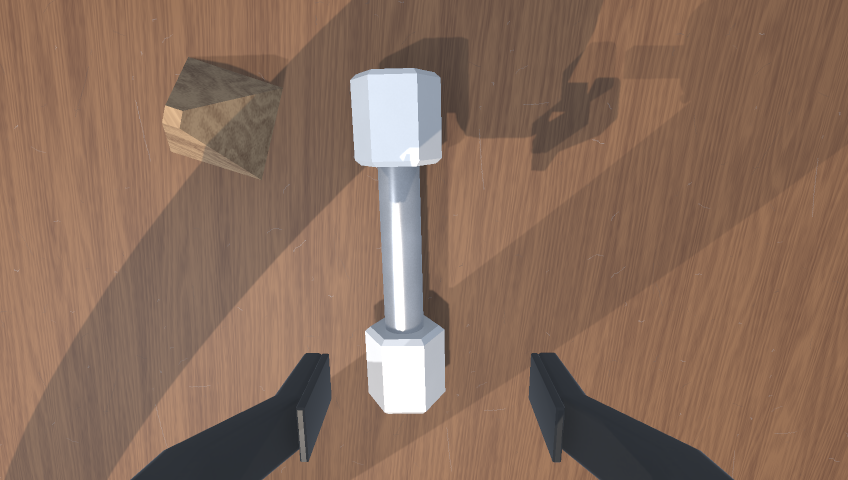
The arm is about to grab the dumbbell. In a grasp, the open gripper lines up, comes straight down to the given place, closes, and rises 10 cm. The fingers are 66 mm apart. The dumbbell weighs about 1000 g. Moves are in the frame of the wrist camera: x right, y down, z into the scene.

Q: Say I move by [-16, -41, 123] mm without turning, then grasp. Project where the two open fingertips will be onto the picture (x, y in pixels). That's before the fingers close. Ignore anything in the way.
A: [345, 247] and [454, 246]

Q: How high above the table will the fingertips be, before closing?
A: 19 mm

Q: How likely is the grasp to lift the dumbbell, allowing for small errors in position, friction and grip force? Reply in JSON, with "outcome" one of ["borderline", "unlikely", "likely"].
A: {"outcome": "likely"}

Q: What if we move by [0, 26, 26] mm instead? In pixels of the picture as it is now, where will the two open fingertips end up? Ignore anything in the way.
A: [344, 422] and [513, 422]

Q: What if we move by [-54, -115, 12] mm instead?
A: [187, 44] and [371, 42]

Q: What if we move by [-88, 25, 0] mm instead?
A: [67, 450] and [264, 450]

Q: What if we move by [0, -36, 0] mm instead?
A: [330, 268] and [529, 267]
